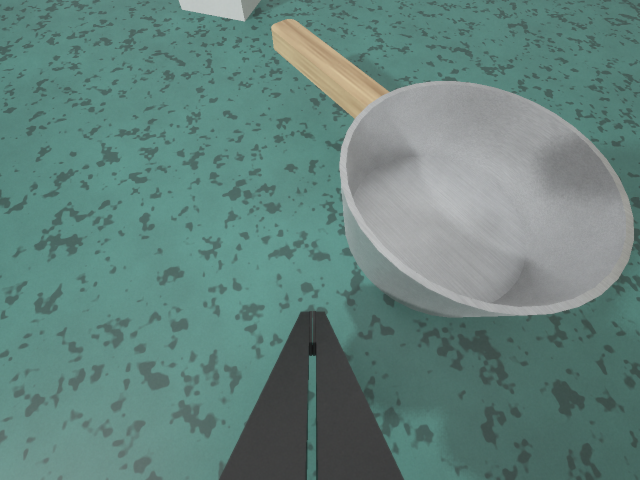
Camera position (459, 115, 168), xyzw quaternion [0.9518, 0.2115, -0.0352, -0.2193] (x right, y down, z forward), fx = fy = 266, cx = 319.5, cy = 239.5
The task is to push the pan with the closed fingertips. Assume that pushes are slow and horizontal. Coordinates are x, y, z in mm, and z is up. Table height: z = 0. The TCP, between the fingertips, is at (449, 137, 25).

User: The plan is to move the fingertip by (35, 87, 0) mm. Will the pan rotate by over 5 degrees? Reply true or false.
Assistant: false

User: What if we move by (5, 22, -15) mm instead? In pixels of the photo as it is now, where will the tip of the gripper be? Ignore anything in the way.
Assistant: (335, 291)

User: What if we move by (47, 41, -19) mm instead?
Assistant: (410, 292)
